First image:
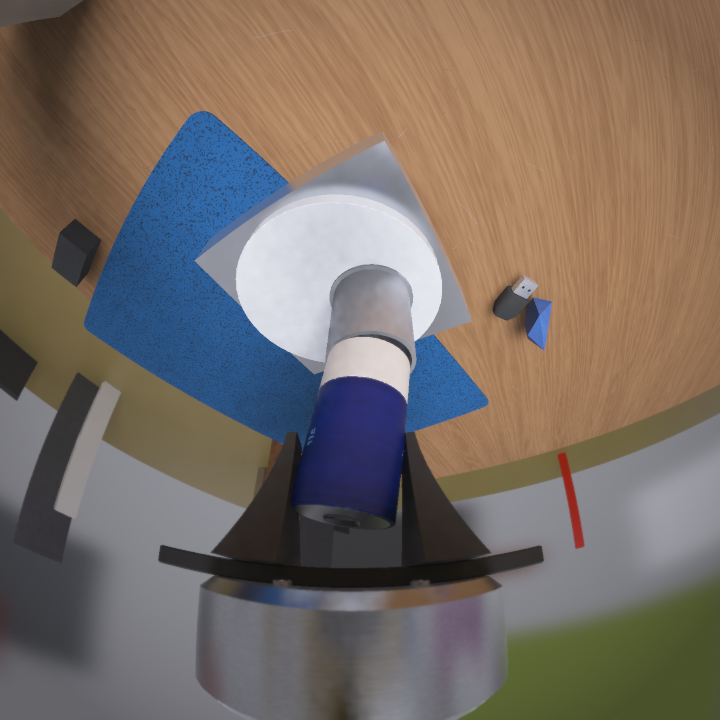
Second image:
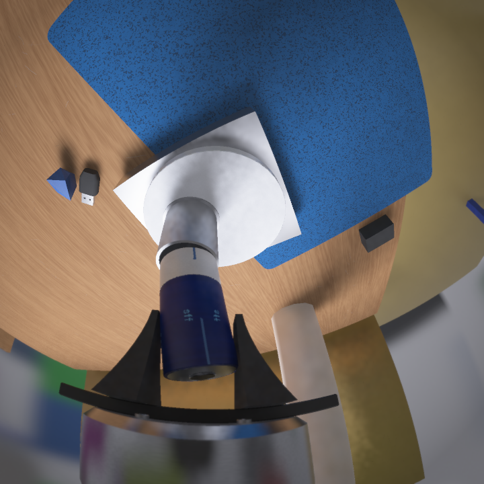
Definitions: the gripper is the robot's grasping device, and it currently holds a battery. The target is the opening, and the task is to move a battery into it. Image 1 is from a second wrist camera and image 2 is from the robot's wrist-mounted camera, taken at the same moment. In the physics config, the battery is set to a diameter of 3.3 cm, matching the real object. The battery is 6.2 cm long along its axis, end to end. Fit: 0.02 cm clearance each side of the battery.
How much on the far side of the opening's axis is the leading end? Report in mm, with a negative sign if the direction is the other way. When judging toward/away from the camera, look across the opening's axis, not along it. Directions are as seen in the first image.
-1
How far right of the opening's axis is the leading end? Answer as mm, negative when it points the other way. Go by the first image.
-1
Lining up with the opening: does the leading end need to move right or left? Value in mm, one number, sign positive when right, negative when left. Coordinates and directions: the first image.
1
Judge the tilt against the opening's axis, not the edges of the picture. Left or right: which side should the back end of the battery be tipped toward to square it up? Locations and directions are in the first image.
Right
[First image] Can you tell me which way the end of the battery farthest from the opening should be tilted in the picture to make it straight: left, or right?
Right
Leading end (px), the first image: [368, 364]
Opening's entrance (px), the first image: [370, 362]
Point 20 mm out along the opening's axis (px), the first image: [370, 405]
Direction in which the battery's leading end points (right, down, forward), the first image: [0.15, -0.75, 0.65]
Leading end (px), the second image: [188, 267]
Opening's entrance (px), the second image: [187, 263]
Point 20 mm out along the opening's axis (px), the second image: [185, 292]
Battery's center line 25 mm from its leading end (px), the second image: [192, 304]
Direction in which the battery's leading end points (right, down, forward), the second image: [-0.22, -0.67, 0.71]
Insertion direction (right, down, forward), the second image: [-0.11, -0.67, 0.74]
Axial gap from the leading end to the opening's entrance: 2 mm
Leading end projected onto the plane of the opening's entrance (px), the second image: [188, 264]
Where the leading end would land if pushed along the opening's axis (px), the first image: [368, 361]
